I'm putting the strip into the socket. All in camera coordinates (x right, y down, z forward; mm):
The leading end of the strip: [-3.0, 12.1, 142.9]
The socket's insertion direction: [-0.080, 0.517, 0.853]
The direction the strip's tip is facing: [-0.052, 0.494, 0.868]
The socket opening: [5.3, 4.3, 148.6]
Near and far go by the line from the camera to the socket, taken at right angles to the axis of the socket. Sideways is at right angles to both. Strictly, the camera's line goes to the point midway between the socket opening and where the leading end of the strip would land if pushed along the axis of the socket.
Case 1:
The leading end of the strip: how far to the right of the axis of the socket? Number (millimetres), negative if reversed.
-6.7

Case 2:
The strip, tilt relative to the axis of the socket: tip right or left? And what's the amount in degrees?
Right, 1.3 degrees

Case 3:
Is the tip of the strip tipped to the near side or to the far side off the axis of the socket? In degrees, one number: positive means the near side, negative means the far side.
-1.8

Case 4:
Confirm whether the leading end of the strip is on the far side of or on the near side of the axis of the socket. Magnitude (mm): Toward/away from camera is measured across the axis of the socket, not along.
Near side, 10.9 mm
